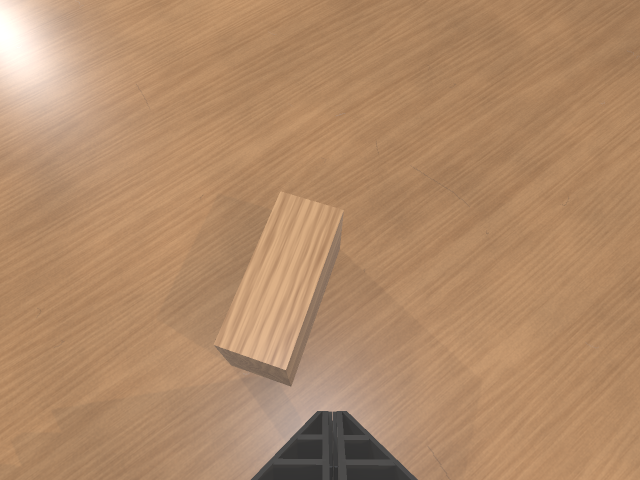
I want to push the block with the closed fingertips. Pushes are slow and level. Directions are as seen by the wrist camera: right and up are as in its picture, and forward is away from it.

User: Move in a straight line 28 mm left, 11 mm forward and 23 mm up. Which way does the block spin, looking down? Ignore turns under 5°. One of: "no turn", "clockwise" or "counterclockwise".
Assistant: clockwise

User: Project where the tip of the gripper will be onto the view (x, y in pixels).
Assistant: (240, 338)
